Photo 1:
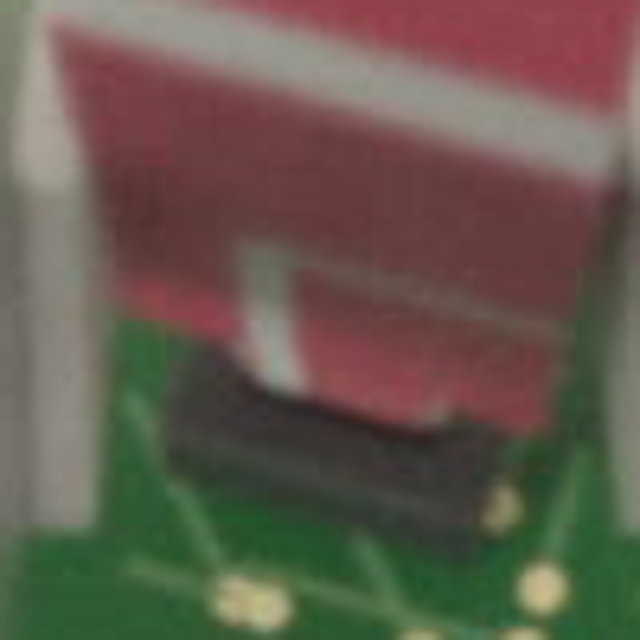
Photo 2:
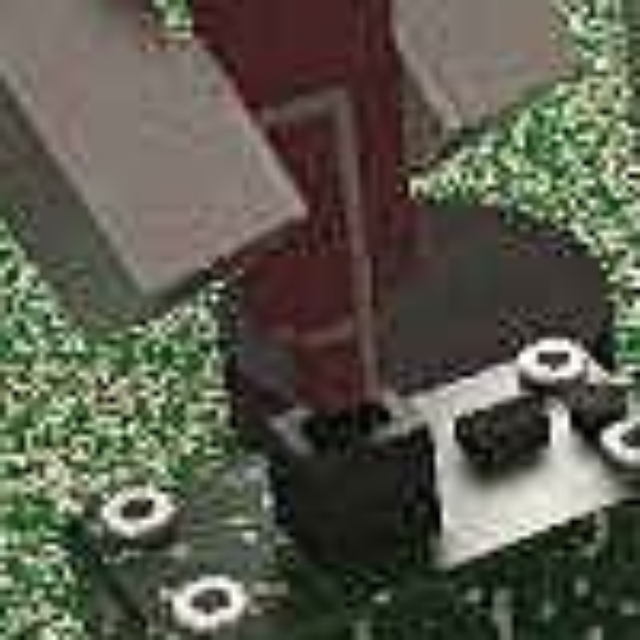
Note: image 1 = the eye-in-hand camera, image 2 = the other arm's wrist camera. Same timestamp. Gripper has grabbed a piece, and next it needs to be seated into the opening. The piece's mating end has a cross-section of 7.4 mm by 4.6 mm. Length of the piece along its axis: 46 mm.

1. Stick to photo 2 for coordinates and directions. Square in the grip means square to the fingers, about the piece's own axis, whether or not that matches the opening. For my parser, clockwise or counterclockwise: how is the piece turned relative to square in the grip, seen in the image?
clockwise

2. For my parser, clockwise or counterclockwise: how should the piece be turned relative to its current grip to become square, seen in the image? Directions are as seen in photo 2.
counterclockwise

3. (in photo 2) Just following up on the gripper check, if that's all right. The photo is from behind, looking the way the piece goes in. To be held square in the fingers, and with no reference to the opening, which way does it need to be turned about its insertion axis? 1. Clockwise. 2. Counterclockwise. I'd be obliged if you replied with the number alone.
2
